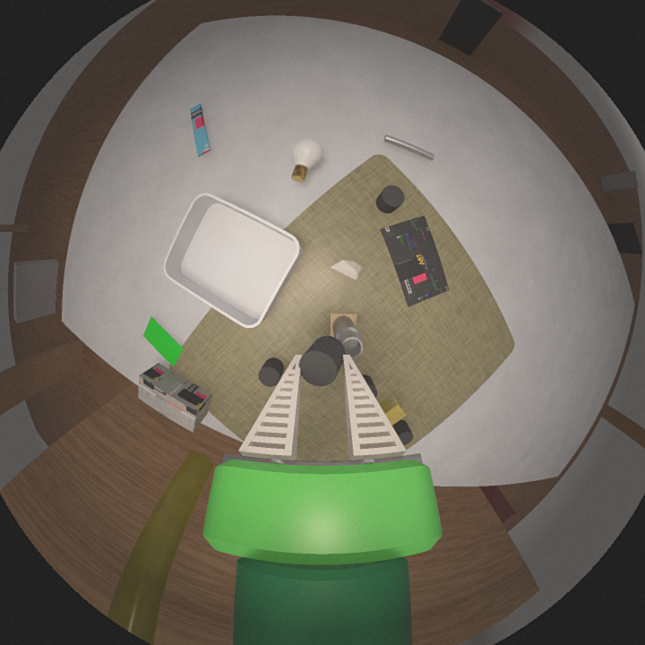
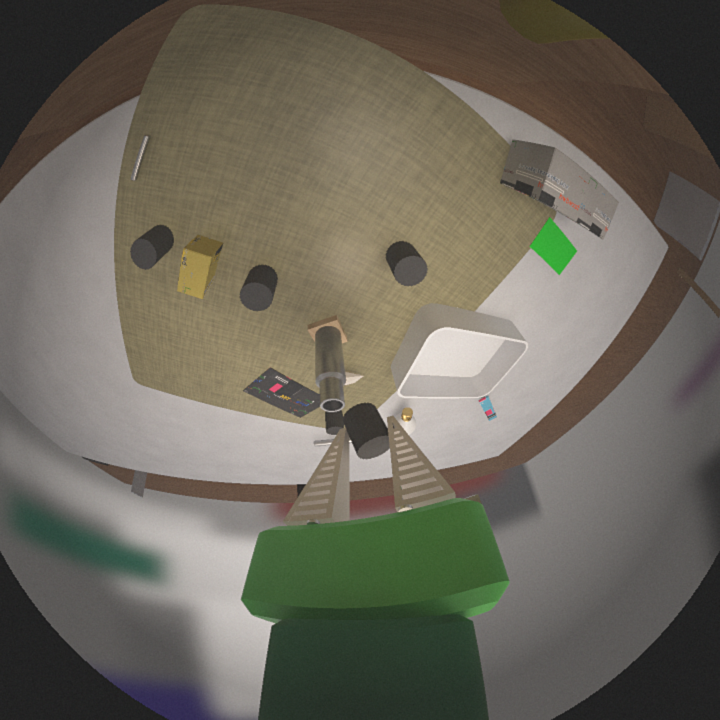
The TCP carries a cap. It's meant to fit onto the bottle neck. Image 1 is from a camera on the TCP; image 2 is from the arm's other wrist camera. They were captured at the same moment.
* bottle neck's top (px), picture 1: x=351, y=348
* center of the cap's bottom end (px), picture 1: x=328, y=351
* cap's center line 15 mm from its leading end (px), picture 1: x=322, y=361
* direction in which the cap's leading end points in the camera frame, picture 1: [0.26, -0.27, 0.93]
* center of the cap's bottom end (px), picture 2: x=359, y=415
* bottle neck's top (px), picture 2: x=332, y=405
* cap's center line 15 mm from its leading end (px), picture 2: x=368, y=433
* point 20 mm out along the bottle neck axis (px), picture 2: x=334, y=433
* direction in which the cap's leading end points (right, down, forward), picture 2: [-0.35, -0.59, 0.73]
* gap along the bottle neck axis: 11.2 mm
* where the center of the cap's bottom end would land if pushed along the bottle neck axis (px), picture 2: x=357, y=400
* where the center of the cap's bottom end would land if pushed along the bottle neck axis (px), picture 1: x=328, y=346

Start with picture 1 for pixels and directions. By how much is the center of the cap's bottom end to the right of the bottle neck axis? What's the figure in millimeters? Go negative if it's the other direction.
-15.9

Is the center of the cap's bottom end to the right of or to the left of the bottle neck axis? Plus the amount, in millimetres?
15.9 mm left

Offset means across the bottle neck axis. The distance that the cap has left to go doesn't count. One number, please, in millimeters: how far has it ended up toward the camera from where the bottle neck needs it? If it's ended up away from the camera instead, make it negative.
+5.4 mm

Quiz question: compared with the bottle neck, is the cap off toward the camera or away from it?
Toward it

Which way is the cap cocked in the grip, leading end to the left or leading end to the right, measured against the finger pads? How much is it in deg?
15.3° right

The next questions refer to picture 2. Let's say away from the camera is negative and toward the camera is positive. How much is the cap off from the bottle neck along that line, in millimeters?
+3.3 mm

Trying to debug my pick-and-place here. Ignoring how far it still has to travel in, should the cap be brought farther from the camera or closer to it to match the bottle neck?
Farther
